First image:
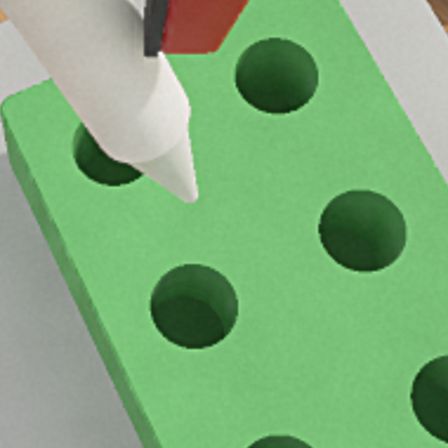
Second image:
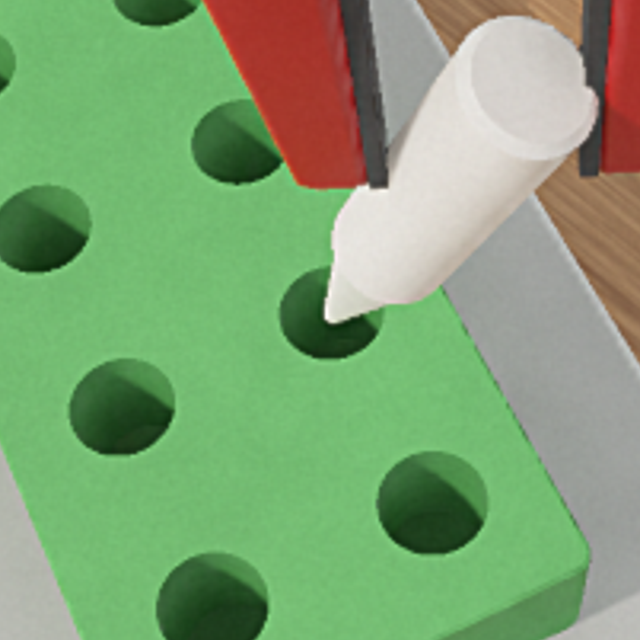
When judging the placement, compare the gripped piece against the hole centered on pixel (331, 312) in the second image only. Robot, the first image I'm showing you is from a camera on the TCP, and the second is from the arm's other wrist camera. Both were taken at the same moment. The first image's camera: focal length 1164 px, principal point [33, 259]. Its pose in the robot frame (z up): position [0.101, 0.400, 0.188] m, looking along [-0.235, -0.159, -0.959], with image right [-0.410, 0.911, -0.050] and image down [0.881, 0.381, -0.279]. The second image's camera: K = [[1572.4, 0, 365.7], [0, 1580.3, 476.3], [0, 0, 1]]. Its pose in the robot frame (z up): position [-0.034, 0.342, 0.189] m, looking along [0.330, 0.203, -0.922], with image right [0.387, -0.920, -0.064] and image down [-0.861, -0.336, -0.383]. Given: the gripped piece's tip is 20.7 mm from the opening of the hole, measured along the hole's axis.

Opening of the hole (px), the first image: [194, 306]
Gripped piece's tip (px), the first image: [190, 196]
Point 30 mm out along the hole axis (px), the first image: [212, 253]
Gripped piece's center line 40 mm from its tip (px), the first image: [95, 45]
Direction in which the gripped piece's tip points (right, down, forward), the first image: [0.40, 0.41, 0.82]
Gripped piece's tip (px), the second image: [333, 313]
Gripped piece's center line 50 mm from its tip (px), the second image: [486, 135]
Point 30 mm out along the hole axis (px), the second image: [309, 188]
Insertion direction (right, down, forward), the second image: [0.06, 0.38, 0.92]
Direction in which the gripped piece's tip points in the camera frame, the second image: [-0.29, 0.22, 0.93]
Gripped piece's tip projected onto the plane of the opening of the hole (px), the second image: [346, 389]
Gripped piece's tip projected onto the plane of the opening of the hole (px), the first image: [180, 238]
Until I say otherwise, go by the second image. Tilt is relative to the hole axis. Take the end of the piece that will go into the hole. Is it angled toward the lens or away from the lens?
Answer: Away from the lens
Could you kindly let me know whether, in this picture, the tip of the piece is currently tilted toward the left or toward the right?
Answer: The tip is tilted toward the left.
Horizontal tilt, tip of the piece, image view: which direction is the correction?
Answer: Right
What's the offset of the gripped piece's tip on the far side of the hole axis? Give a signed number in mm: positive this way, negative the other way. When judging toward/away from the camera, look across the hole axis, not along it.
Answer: -11.7
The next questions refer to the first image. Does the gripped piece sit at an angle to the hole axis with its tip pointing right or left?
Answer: Right
